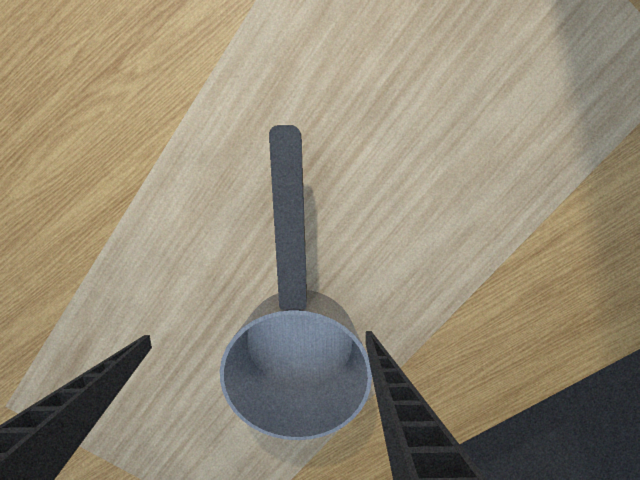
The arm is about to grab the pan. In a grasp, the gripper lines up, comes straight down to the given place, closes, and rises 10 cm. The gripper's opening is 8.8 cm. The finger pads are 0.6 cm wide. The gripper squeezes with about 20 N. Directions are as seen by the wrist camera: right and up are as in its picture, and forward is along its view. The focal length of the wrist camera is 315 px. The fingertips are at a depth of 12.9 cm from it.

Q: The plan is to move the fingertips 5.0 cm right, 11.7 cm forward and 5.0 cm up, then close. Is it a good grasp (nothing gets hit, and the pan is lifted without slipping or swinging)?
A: No.
